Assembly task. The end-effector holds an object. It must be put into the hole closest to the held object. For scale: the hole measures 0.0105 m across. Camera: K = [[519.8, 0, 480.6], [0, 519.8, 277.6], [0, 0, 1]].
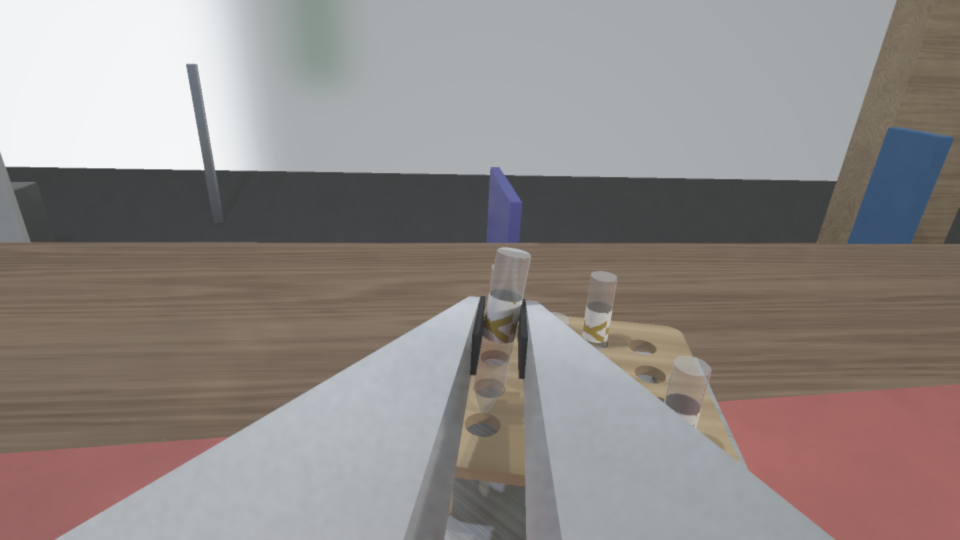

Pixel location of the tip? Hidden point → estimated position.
(483, 410)
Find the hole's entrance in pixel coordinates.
(482, 424)
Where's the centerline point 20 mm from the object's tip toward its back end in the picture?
(495, 350)
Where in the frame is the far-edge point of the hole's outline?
(483, 412)
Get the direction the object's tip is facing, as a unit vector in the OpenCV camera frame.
[-0.16, 0.94, 0.31]
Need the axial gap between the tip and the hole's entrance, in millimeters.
1.4
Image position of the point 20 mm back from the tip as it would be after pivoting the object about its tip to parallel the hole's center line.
(487, 353)
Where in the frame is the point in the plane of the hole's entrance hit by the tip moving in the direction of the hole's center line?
(483, 414)
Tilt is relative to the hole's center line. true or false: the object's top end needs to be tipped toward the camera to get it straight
true
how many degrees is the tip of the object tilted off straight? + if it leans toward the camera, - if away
+6.3°
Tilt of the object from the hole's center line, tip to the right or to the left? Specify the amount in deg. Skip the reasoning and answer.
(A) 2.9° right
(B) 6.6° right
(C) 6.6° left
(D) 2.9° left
C
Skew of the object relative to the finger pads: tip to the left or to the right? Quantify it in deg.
6.4° left
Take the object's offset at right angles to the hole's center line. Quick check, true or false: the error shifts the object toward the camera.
False
